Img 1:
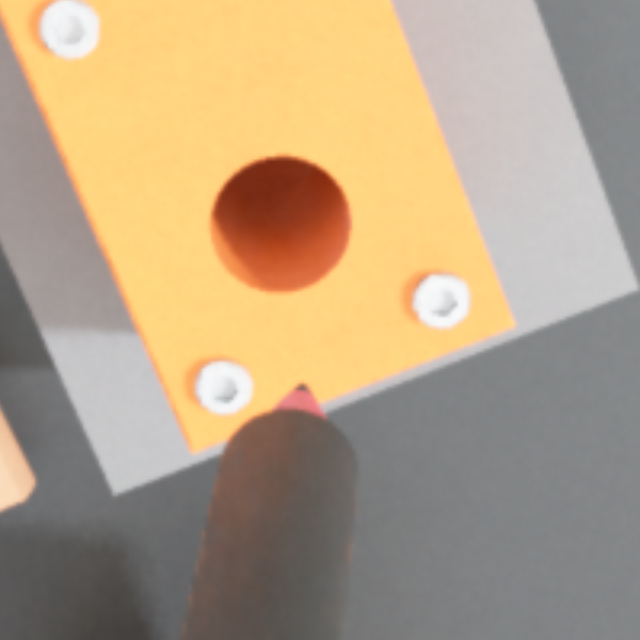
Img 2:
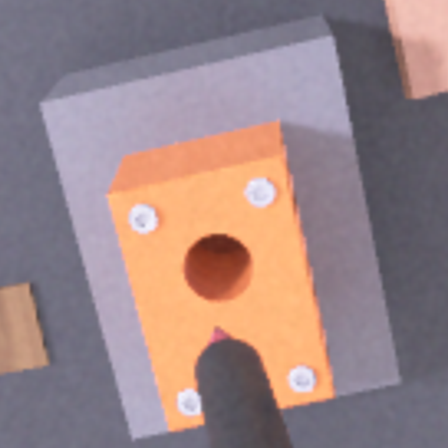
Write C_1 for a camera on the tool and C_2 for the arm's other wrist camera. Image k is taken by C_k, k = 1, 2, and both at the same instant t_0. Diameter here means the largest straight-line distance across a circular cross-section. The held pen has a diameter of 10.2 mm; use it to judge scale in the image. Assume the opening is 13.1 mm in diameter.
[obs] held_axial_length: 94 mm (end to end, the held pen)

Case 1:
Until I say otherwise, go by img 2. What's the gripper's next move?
Swing the held pen's rear end 6° left, pivoting on its leading end. Shift the held pen 1.6 mm away from the camera. Then push it straight in.
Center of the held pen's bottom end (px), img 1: (302, 389)
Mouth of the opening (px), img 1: (280, 225)
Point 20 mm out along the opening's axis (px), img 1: (292, 287)
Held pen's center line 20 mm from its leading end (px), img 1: (288, 479)
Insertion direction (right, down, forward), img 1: [0.00, -0.37, 0.93]
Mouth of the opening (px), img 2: (218, 268)
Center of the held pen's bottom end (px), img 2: (217, 329)
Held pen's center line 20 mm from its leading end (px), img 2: (229, 373)
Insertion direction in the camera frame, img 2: [0.00, -0.37, 0.93]
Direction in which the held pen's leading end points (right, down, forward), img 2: [-0.11, -0.38, 0.92]
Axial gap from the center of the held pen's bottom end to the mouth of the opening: 42.4 mm
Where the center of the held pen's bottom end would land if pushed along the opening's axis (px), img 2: (221, 260)
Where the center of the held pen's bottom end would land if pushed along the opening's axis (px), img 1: (276, 242)

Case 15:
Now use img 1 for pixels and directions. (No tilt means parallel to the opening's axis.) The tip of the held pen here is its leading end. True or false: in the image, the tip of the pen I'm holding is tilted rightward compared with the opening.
True

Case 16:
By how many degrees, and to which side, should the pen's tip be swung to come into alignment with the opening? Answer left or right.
6 degrees, left
